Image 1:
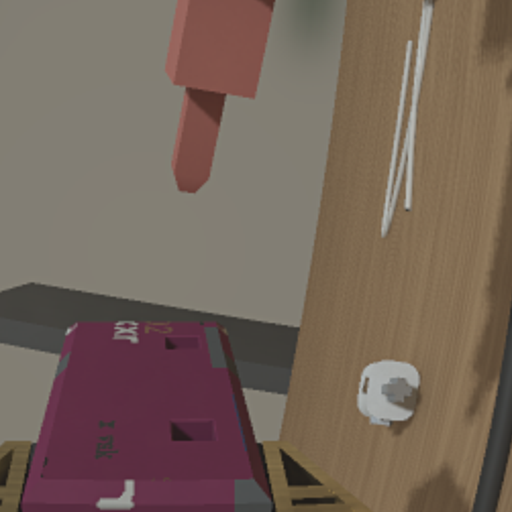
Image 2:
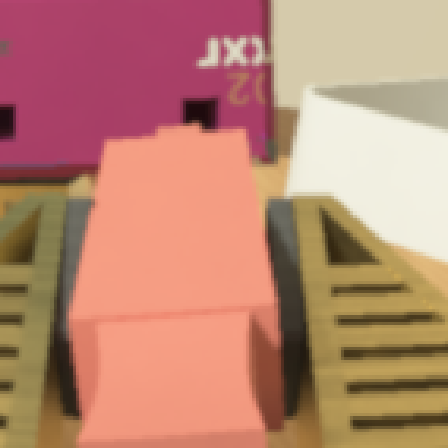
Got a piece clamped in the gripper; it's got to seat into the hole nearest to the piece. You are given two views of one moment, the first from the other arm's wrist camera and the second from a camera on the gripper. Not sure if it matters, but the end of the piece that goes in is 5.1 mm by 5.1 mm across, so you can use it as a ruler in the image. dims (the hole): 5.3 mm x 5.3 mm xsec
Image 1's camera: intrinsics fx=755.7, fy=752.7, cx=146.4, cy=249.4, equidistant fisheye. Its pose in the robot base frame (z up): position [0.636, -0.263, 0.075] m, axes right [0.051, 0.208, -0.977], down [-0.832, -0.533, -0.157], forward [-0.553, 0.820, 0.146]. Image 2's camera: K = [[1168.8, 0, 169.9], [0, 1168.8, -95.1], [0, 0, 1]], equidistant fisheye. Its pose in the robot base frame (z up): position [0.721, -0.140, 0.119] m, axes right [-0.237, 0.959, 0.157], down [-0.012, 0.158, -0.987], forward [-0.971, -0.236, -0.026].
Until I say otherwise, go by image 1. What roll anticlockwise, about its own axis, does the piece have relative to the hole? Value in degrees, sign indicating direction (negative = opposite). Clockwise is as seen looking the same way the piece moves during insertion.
4

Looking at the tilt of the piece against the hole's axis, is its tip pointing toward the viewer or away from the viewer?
away

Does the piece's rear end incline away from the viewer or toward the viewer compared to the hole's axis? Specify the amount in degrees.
5° toward

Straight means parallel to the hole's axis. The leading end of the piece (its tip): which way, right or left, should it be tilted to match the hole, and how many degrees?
Right, 10°

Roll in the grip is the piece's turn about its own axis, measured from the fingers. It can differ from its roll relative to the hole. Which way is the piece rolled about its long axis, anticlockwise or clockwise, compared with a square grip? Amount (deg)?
5° anticlockwise

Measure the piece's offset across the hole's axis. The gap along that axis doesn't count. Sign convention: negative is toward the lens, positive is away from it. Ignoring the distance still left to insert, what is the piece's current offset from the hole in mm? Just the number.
-5.4

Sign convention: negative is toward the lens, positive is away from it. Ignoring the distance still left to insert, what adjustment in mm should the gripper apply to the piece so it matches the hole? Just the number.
5.4
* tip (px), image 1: (185, 190)
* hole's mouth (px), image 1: (183, 342)
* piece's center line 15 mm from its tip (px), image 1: (205, 90)
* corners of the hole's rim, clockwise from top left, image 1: (166, 336), (198, 335), (200, 348), (167, 348)
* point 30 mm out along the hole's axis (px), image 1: (185, 158)
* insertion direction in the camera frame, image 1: [0.00, 0.97, 0.26]
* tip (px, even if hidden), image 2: (180, 139)
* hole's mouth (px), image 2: (201, 117)
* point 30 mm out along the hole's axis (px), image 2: (228, 143)
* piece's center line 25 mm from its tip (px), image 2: (179, 212)
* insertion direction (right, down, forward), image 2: [-0.08, 0.08, 0.99]
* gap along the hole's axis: 26.1 mm
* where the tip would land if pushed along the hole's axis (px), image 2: (164, 117)
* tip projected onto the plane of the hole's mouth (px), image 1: (183, 355)
